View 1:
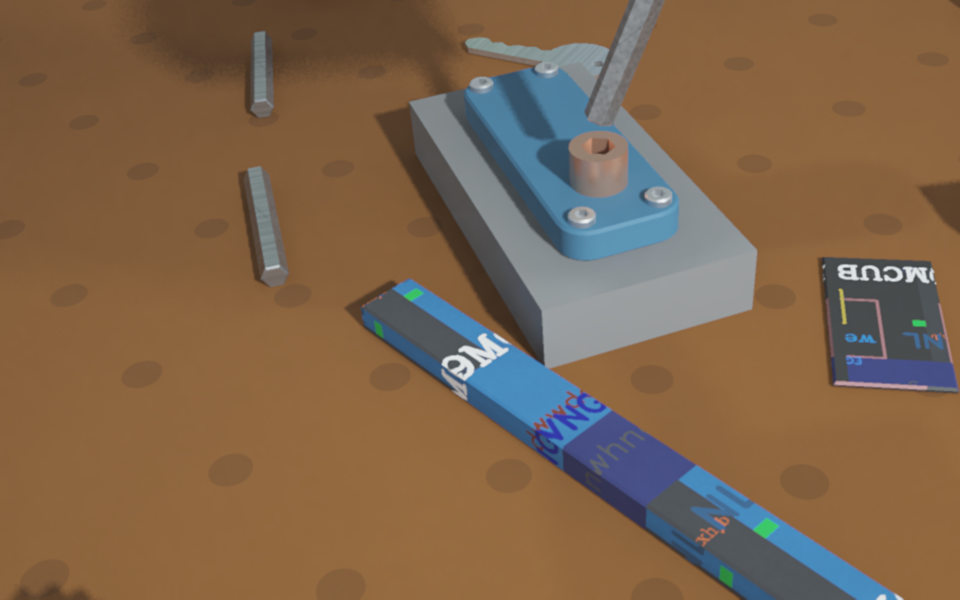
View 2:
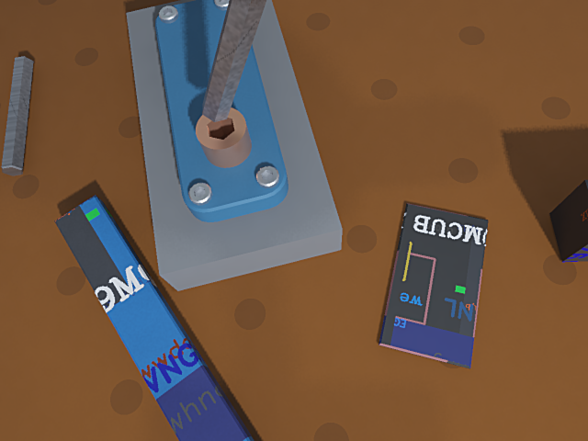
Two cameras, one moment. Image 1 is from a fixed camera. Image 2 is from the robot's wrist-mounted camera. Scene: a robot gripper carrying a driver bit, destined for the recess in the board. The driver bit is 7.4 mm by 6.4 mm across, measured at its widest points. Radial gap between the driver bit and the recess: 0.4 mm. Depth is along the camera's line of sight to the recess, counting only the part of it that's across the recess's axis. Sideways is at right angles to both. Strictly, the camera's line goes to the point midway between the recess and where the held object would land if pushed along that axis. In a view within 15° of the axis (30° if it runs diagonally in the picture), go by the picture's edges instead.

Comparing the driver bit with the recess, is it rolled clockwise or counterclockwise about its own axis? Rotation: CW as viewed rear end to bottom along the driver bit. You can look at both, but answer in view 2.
Clockwise

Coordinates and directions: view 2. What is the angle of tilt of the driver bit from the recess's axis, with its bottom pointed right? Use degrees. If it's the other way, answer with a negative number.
-24

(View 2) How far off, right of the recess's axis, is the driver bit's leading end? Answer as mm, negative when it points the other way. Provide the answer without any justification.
-0.1
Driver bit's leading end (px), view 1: (597, 120)
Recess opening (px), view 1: (598, 146)
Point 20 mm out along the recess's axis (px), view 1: (597, 69)
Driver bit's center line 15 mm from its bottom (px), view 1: (621, 61)
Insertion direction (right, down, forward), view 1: [0.08, 0.78, 0.62]
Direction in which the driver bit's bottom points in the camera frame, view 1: [-0.32, 0.81, 0.49]
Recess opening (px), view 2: (220, 127)
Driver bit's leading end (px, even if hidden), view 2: (214, 112)
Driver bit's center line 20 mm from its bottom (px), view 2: (231, 54)
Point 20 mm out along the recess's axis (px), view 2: (202, 78)
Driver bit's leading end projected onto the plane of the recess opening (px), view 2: (220, 127)
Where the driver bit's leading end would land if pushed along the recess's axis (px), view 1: (598, 146)
